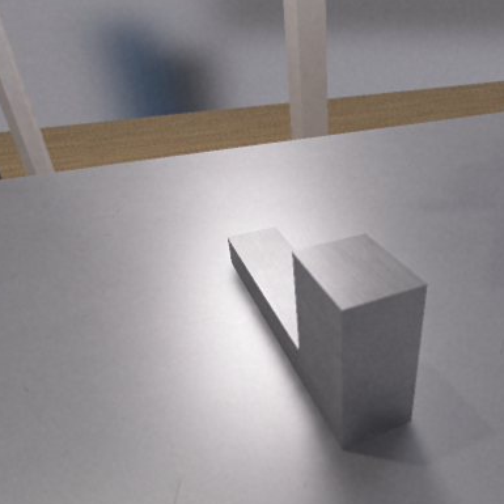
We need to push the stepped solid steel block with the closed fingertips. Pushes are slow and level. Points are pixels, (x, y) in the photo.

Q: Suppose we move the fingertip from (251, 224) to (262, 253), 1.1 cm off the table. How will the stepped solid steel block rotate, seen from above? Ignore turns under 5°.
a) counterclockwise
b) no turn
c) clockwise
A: b
